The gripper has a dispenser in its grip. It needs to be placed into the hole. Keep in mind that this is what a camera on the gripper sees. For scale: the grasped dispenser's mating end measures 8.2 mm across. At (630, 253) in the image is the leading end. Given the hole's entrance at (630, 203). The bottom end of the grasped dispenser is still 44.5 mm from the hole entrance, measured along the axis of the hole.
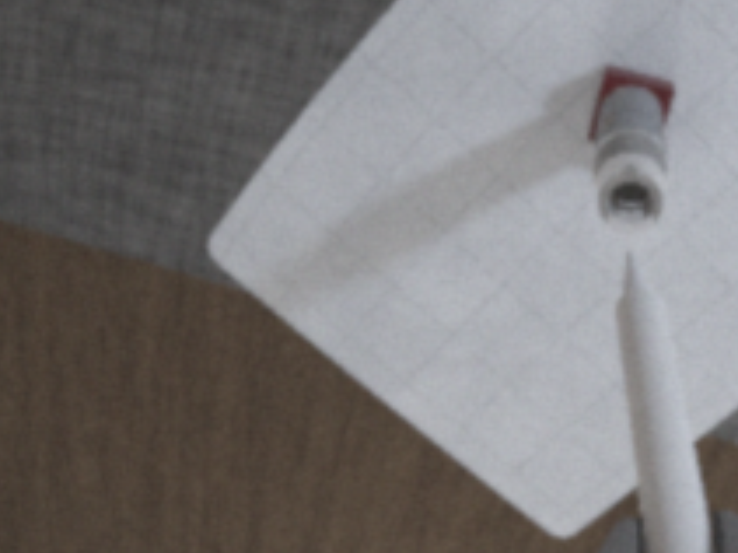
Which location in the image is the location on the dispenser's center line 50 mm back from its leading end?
(654, 394)
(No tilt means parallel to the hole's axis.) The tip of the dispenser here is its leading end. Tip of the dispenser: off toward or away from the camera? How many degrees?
Toward, 13°
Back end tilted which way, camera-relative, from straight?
Away from the camera.
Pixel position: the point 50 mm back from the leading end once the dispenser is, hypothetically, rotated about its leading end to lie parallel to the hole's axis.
(629, 346)
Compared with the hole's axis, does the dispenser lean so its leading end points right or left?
left
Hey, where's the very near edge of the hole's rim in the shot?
(630, 181)
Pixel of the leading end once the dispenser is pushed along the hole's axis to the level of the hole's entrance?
(630, 199)
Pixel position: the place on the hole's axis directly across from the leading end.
(629, 257)
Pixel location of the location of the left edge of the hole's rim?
(607, 202)
